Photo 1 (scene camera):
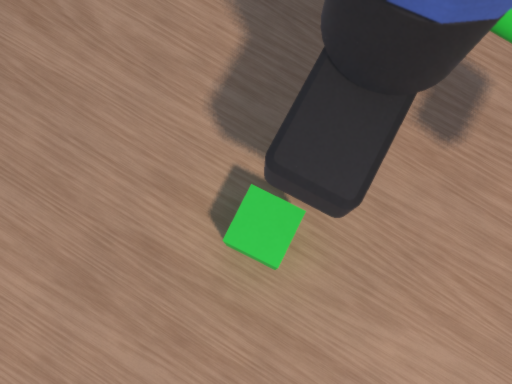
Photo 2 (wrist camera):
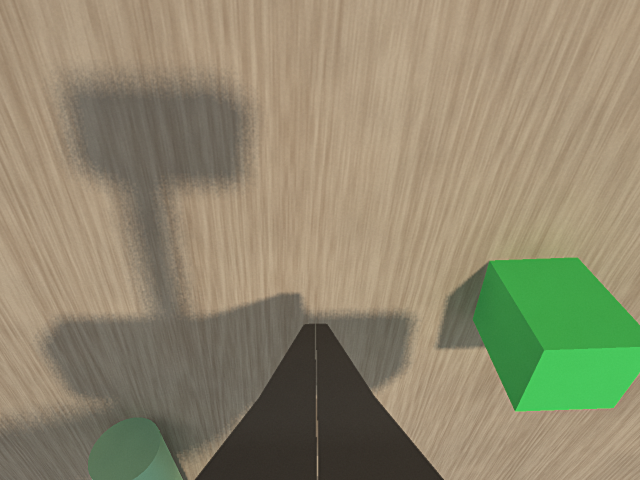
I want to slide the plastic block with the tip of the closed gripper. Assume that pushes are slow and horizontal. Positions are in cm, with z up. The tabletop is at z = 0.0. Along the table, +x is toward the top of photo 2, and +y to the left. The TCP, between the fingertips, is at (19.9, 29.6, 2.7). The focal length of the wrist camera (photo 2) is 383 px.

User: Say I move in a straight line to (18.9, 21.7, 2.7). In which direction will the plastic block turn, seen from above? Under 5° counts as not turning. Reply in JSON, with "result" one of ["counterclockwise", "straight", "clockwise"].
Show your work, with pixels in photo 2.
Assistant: The push goes from (315, 327) to (542, 343).
In photo 2, it goes mostly right.
The center of mass is at (548, 330). Projected to the push's height, it's at (556, 343).
The push's line passes through the center of mass.
Pushing right, through the center of mass, slides it with almost no turn.
Answer: {"result": "straight"}
